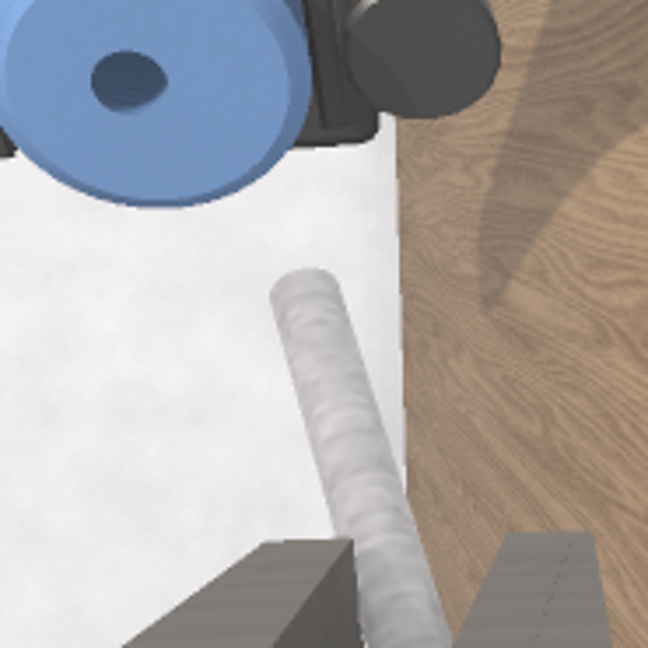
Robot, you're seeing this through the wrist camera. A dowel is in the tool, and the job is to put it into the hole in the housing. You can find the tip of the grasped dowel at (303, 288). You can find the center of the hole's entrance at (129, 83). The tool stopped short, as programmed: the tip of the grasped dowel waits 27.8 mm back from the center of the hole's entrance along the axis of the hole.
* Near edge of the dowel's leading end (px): (305, 268)
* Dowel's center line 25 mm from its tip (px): (400, 612)
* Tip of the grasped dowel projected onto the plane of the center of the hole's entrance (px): (285, 89)

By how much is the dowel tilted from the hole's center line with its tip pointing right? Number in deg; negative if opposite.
-9

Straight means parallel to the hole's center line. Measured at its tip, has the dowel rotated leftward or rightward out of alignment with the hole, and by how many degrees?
Leftward, 9°

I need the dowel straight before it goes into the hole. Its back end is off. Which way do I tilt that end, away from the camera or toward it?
Toward the camera.
